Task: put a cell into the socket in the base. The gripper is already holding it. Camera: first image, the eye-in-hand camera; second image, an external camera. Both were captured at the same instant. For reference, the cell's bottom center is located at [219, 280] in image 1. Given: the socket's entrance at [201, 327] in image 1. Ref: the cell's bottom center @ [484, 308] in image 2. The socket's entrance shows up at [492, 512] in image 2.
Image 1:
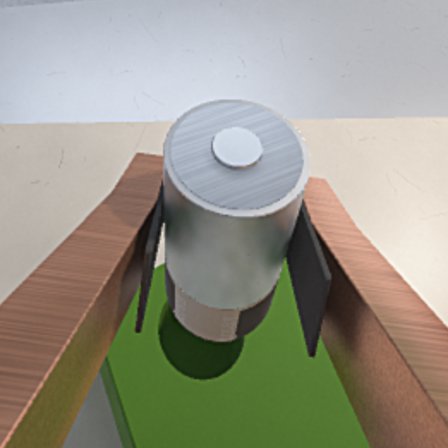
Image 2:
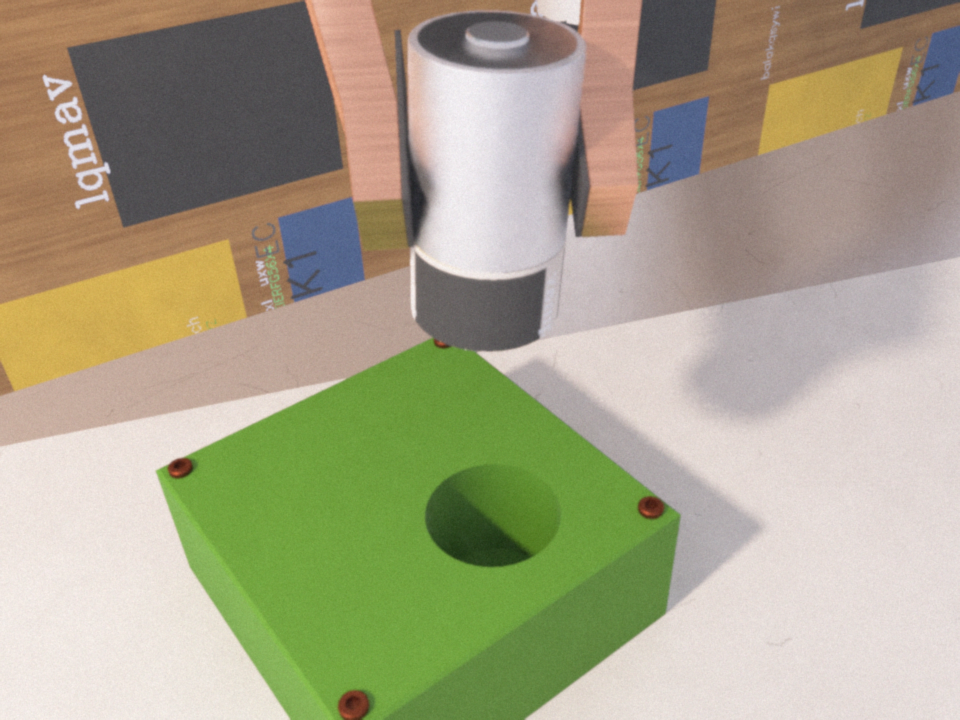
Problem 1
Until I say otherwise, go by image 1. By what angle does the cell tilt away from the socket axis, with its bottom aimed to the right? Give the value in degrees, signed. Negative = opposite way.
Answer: +4

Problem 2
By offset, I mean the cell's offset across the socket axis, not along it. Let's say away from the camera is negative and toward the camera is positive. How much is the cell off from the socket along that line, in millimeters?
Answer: +8.8 mm

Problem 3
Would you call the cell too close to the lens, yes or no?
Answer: Yes
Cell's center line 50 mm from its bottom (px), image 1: [232, 179]
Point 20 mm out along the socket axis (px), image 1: [207, 304]
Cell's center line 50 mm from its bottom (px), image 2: [494, 95]
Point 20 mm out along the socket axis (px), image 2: [490, 457]
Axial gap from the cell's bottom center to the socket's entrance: 58.5 mm
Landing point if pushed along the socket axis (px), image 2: [491, 487]
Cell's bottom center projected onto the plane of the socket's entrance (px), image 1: [199, 352]

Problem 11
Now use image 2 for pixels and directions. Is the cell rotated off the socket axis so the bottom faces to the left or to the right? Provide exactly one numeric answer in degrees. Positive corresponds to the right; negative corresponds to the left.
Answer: -4

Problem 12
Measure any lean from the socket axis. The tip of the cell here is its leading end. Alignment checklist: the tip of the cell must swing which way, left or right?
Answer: right
